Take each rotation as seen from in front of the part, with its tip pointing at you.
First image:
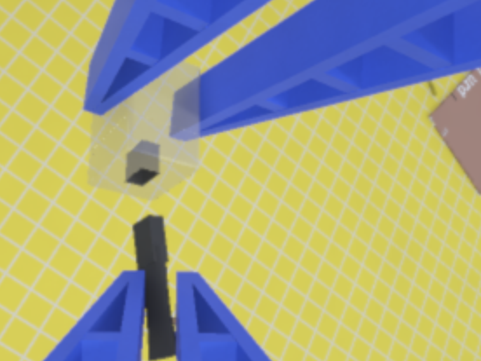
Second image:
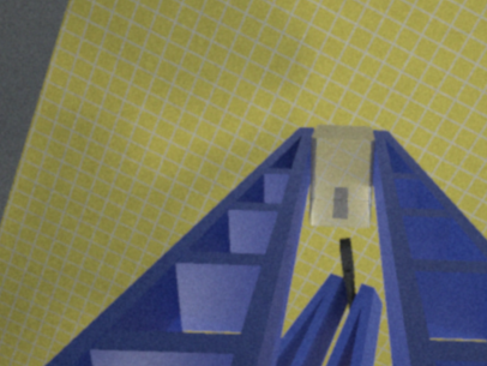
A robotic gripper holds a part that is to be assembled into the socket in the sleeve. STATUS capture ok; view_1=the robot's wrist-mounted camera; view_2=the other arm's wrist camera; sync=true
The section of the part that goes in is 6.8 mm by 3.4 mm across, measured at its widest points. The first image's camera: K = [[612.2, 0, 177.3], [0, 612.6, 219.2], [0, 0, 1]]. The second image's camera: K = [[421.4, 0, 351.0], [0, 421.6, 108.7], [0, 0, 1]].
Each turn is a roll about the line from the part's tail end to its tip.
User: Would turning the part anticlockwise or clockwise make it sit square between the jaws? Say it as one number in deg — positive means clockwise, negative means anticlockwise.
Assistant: 31
